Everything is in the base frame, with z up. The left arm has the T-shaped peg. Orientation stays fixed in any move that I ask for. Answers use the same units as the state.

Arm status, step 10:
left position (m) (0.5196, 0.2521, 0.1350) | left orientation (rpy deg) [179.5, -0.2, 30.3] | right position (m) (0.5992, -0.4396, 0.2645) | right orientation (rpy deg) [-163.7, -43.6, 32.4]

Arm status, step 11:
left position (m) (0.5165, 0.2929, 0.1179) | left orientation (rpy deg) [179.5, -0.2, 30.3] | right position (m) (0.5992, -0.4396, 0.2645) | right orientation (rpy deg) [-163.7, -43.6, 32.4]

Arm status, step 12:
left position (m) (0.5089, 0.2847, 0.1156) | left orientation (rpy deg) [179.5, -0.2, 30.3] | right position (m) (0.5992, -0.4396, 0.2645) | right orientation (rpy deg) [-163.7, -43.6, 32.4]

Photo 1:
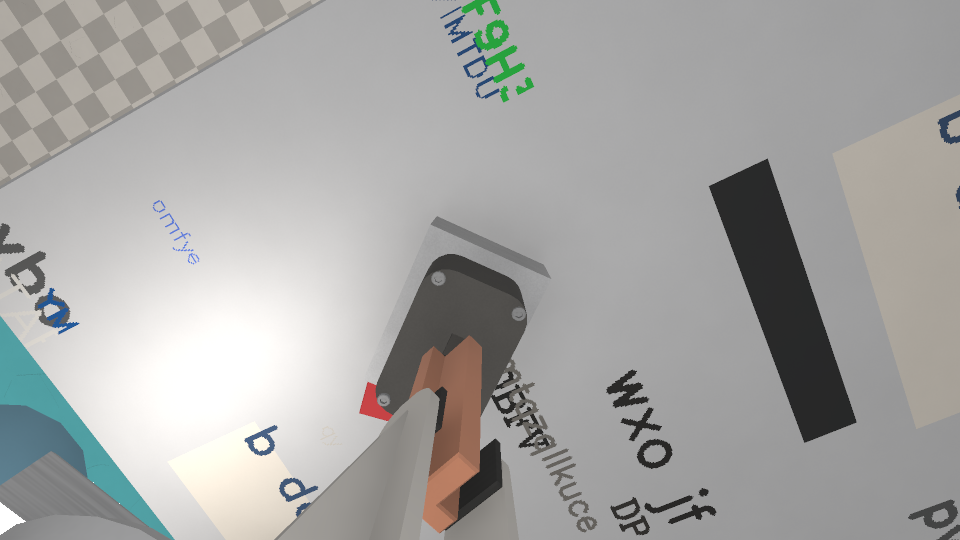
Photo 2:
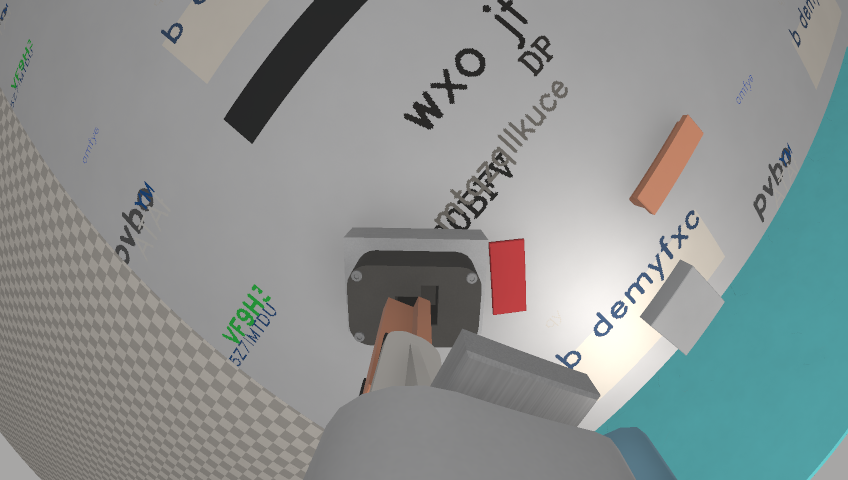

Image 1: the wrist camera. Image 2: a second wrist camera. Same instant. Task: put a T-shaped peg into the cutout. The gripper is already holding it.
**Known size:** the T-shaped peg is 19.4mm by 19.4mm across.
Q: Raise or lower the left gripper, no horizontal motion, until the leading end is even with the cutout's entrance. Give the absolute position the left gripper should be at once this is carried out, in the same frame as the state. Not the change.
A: (0.5089, 0.2847, 0.1091)

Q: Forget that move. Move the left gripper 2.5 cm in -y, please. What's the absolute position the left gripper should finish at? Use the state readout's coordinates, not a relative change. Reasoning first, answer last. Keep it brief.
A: Now at (0.5089, 0.2847, 0.1156)
Move by (0.0000, -0.0250, 0.0000)
x: 0.5089 + 0.0000 = 0.5089
y: 0.2847 - 0.0250 = 0.2597
z: 0.1156 + 0.0000 = 0.1156
So: (0.5089, 0.2597, 0.1156)
